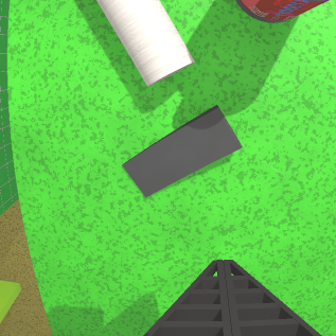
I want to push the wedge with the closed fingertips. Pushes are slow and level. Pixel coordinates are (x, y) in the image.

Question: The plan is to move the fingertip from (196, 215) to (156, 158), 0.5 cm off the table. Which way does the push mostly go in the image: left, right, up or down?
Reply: up

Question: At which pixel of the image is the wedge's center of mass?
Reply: (191, 146)

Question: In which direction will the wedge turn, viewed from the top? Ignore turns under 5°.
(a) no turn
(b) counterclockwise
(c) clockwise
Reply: c
